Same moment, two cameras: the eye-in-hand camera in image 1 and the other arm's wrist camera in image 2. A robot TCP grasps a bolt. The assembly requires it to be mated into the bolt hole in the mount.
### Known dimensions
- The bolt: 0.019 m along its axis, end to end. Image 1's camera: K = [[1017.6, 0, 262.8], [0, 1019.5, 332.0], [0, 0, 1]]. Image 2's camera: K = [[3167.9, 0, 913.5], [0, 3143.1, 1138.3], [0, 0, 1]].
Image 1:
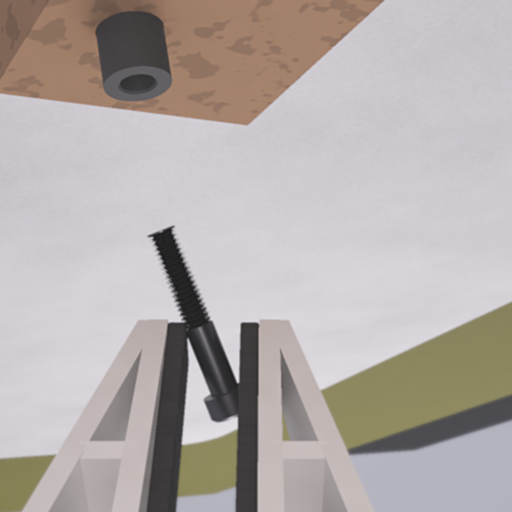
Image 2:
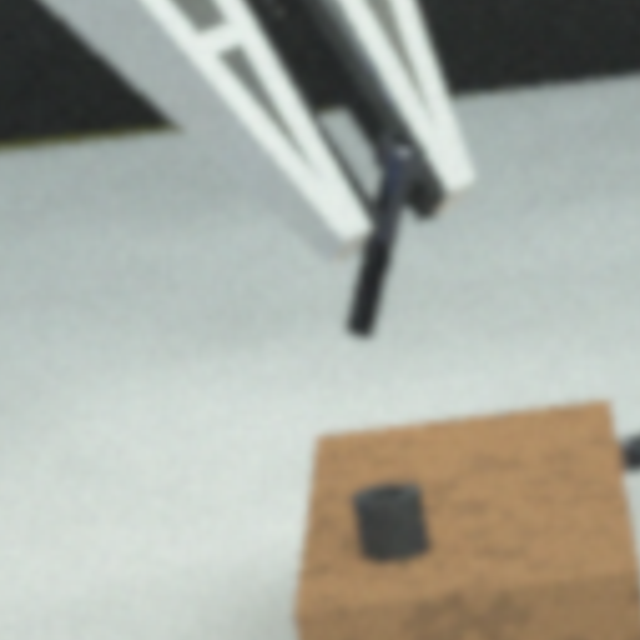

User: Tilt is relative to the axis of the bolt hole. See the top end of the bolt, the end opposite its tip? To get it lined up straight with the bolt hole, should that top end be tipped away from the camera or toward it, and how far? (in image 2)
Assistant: Away from the camera, 13 degrees.
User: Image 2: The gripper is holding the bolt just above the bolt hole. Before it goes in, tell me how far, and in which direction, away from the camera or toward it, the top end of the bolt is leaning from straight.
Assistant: 13 degrees, toward the camera
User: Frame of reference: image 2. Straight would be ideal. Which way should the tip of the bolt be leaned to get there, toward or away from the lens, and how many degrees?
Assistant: Toward the lens, 13°
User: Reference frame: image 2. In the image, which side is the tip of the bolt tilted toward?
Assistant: Left
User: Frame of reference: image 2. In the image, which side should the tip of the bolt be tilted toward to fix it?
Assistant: Right
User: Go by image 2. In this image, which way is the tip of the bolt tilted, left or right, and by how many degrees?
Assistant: Left, 21 degrees
